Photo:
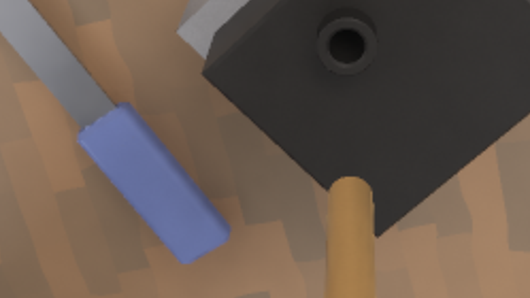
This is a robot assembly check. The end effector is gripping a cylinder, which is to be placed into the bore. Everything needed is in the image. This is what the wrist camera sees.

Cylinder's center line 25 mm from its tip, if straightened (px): (350, 276)
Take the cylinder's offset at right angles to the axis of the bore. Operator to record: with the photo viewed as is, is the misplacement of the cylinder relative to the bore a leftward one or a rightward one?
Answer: Rightward
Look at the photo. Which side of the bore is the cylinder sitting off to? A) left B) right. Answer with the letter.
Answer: B
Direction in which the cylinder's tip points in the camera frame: [0.01, -0.42, 0.91]
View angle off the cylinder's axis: 28°
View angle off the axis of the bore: 20°
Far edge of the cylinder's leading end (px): (350, 216)
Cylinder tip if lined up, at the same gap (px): (345, 190)
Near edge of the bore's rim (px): (346, 30)
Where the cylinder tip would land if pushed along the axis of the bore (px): (350, 52)
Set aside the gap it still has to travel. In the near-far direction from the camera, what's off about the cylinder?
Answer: It's too far from the camera.
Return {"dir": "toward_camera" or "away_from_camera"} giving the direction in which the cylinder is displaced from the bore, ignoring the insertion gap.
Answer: {"dir": "away_from_camera"}
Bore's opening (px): (346, 47)
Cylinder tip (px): (350, 196)
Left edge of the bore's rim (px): (328, 47)
